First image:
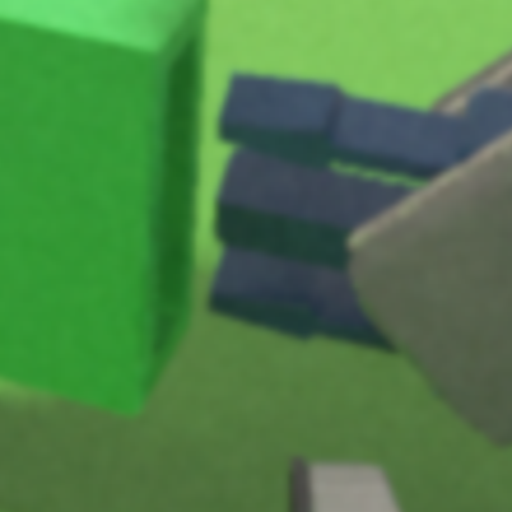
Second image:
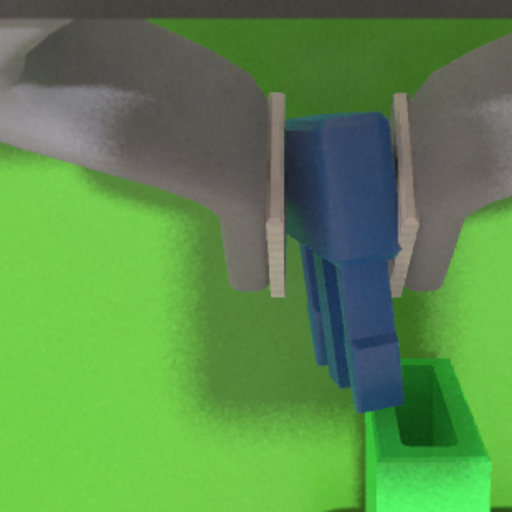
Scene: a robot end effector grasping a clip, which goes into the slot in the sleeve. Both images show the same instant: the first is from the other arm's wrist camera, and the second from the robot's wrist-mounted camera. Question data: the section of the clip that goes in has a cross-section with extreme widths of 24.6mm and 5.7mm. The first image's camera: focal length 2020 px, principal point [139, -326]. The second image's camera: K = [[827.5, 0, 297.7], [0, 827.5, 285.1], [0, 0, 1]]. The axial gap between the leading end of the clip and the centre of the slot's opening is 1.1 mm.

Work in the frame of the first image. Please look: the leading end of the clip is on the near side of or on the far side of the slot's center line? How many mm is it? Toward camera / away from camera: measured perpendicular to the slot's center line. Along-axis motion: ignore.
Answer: 8.7 mm to the far side
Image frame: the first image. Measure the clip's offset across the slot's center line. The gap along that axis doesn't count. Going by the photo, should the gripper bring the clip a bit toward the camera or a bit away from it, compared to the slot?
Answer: A bit toward the camera, 8.7 mm.
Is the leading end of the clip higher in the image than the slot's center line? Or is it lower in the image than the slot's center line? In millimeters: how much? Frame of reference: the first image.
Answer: 1.0 mm higher
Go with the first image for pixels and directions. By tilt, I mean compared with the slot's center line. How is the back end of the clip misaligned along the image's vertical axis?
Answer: Tilted up
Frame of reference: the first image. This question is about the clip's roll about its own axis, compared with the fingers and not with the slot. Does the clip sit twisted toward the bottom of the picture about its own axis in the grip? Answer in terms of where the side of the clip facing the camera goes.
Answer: yes
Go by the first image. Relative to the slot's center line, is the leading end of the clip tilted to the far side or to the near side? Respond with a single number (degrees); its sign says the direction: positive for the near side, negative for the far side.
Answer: +7
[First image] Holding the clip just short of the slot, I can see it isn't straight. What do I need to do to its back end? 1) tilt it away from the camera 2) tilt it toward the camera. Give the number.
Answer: 2
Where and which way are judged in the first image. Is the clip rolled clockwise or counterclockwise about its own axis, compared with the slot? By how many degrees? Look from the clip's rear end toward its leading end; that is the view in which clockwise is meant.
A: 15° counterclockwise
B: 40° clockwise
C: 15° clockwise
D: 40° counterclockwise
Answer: A
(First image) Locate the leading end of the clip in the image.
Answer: [219, 194]
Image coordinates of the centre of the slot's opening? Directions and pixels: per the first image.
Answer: [175, 197]
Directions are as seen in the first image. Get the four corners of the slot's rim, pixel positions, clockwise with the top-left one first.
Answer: [197, 28], [182, 315], [153, 363], [167, 68]
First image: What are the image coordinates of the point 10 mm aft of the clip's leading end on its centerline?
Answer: [344, 220]
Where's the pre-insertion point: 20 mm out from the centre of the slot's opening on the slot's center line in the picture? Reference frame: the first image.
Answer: [436, 261]
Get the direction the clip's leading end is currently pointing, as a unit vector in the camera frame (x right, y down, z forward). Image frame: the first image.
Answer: [-0.97, -0.15, 0.21]
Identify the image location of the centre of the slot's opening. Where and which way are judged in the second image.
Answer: [418, 400]
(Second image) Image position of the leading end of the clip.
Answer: [356, 380]
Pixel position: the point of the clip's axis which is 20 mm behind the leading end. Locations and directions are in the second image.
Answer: [336, 230]
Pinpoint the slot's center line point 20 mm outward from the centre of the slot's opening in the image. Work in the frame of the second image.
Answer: [421, 245]
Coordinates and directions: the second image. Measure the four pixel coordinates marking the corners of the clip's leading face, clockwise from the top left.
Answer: [315, 361], [353, 354], [405, 403], [359, 414]
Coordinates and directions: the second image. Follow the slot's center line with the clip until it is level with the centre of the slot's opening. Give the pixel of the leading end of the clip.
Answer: [356, 389]
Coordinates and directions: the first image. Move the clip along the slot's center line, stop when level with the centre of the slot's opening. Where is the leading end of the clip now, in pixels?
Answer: [206, 190]
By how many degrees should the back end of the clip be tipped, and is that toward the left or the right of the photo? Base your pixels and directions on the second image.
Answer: 7°, toward the right.
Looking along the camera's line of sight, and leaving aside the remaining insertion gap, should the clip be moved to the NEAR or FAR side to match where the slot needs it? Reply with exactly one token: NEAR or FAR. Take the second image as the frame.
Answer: NEAR
